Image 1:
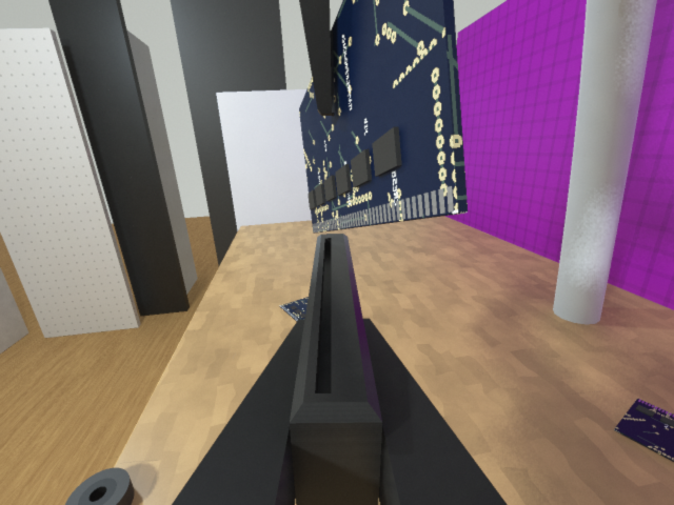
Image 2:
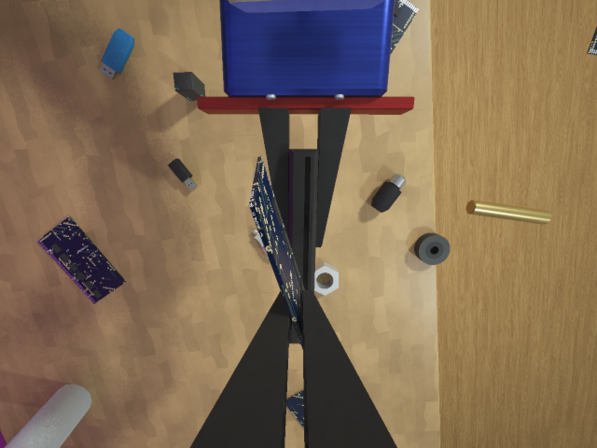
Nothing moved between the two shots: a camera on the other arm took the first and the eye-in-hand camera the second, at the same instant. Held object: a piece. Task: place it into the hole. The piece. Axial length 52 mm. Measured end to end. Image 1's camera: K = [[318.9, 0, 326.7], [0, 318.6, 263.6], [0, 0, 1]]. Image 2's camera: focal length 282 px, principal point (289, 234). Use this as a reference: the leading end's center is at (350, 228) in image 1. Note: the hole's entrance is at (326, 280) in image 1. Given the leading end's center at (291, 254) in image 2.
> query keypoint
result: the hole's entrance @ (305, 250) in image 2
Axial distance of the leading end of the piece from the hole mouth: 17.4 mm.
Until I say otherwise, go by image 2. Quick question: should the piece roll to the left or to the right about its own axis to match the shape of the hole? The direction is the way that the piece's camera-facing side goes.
right
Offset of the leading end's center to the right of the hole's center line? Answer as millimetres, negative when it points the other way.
-7
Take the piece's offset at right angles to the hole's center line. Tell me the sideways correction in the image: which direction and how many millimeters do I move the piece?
Right, 7 mm
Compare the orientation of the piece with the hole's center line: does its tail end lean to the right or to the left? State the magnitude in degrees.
right, 5 degrees
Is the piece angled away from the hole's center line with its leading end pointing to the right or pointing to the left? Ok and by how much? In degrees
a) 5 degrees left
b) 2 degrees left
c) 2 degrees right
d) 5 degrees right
a
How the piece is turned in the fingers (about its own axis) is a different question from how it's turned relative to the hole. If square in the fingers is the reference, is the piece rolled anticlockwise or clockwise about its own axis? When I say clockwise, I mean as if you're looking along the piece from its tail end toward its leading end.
anticlockwise
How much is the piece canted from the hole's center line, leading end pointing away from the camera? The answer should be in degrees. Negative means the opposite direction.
-15
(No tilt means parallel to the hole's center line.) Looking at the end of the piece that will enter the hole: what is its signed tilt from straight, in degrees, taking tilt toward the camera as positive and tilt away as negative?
15°
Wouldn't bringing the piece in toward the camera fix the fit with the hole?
No
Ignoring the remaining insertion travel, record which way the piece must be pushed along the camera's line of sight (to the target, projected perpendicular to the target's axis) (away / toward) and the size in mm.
Away, 3 mm
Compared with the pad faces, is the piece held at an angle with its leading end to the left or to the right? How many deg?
left, 5 degrees
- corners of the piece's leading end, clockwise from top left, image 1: (314, 233), (446, 215), (456, 214), (317, 232)
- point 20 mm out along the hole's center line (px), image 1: (325, 217)
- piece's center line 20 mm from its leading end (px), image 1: (343, 157)
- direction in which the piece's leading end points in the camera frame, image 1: [0.11, 0.99, 0.09]
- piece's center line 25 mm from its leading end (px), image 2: (295, 287)
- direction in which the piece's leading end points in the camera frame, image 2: [-0.06, -0.47, 0.88]
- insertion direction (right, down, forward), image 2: [0.03, -0.23, 0.97]
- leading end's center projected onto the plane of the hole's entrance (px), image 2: (292, 244)
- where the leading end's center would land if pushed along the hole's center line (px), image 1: (350, 283)
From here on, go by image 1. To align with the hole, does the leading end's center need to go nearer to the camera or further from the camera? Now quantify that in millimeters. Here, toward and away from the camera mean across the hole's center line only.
further, 3 mm
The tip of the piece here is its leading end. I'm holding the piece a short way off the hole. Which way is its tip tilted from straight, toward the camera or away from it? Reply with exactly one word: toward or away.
toward
